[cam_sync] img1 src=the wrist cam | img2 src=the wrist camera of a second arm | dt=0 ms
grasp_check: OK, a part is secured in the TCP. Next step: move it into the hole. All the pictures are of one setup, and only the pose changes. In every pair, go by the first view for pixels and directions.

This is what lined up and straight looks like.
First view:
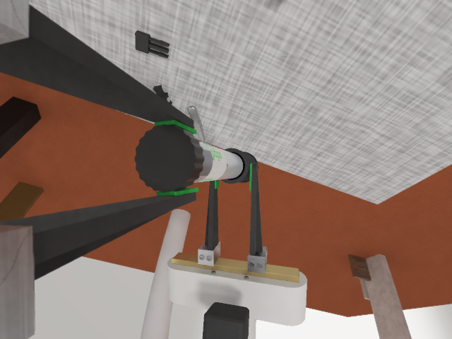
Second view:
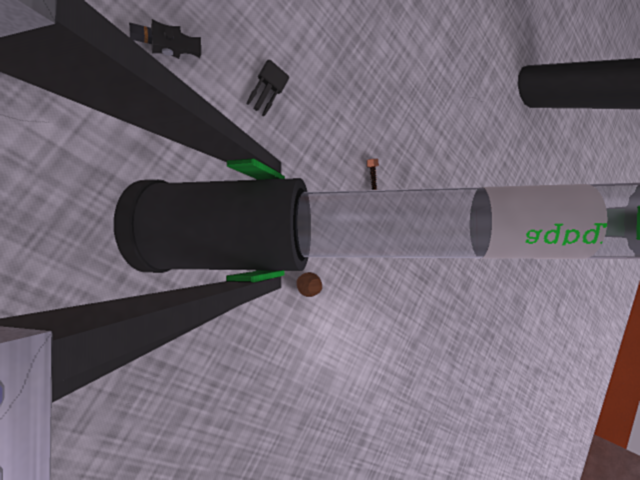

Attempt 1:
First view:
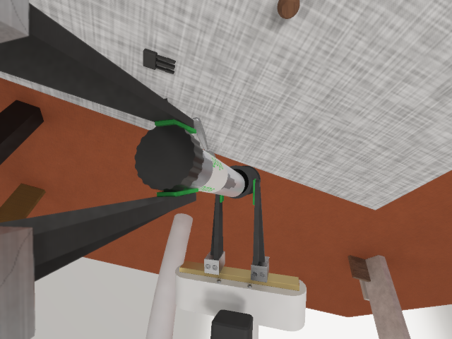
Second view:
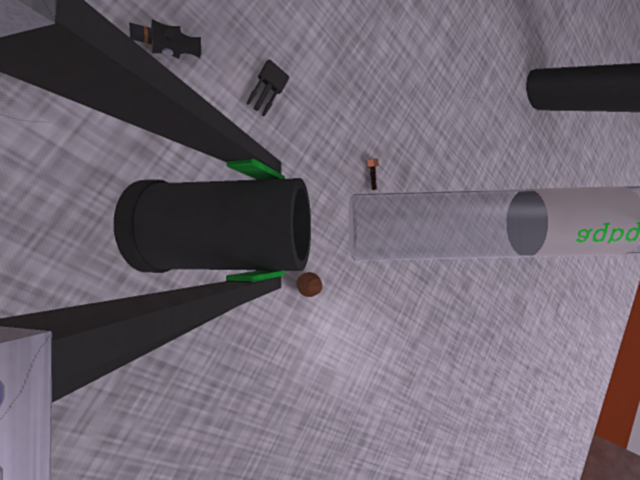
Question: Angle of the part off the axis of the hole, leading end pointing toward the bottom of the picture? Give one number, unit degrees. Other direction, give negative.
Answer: +9
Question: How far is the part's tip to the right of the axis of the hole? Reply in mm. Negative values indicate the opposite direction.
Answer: +1
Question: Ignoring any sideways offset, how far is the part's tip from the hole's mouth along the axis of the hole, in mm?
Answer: 18 mm
